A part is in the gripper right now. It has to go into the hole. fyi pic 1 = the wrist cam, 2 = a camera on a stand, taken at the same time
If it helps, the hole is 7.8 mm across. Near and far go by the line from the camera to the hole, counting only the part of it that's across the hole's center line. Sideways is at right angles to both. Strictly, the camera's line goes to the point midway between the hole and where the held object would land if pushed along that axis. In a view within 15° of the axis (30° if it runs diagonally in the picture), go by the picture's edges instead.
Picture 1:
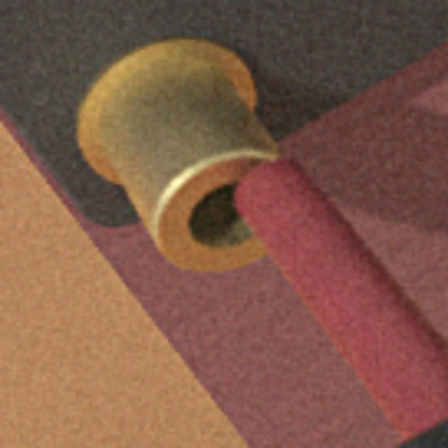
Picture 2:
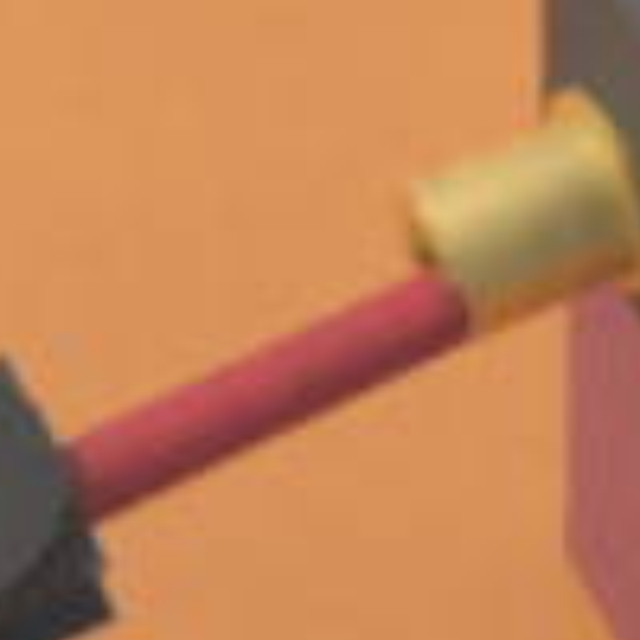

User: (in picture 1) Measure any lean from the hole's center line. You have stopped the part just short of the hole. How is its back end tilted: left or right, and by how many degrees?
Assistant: Right, 2.4°
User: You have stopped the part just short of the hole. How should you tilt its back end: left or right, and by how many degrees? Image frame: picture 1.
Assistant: Left, 2.4°
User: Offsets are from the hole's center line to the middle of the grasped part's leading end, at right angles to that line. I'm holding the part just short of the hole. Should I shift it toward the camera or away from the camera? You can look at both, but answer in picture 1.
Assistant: I should shift it away from the camera.
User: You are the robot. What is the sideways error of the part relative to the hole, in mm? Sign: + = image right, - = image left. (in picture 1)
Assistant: +4 mm
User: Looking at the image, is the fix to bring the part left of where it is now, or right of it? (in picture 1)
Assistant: The fix is to bring it left.
